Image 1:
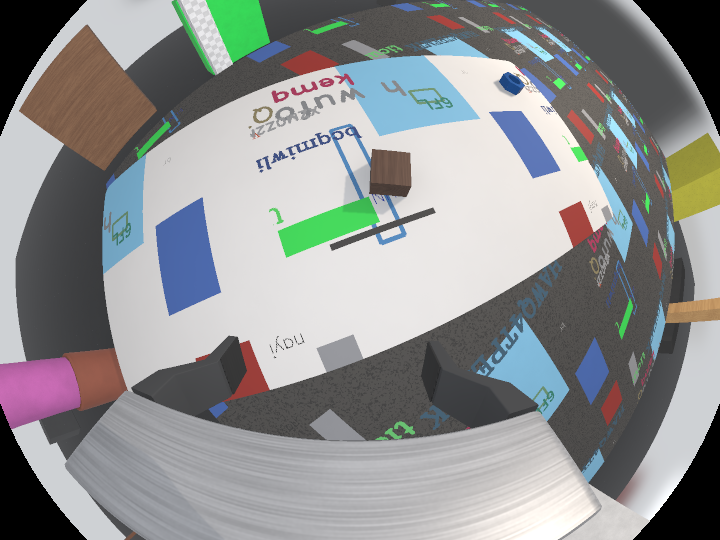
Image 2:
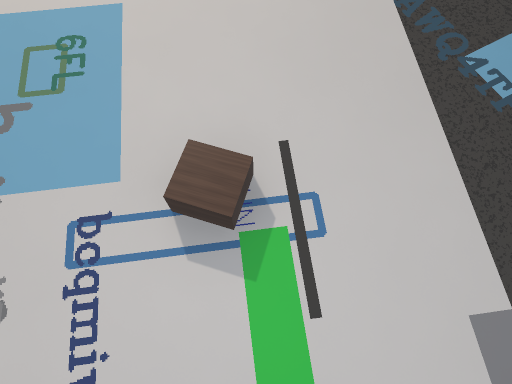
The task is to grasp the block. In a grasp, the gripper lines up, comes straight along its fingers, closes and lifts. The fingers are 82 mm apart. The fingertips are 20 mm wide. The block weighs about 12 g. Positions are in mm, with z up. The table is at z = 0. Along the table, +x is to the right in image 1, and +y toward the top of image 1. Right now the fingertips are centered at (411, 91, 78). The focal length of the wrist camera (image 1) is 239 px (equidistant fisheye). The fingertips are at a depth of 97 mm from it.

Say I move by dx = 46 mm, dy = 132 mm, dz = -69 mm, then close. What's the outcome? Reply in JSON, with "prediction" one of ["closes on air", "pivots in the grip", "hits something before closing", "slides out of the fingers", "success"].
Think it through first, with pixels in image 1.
Open fingertips: (348, 170) and (444, 176)
Their height above the table: 9 mm
Way in: clear.
The fingers overlap it by 16 mm from their tips.
Width at the pads: 31 mm
Once gripped, the pads press on it head-on.
Weight: about 12 g
Center of mass: (389, 172)
The pads can hold that.
Answer: {"prediction": "success"}
